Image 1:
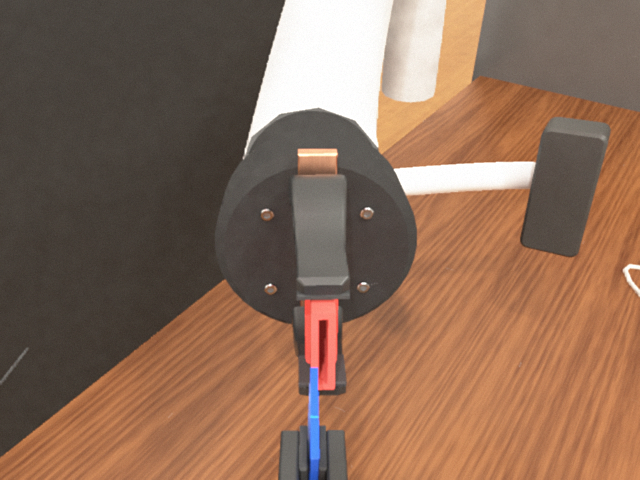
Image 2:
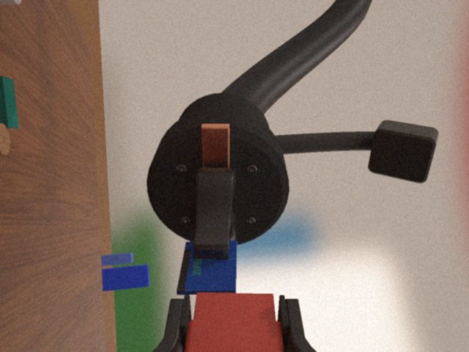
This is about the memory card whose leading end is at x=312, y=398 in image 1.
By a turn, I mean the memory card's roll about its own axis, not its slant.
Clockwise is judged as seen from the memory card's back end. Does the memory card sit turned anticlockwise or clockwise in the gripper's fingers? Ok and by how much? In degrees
3° clockwise
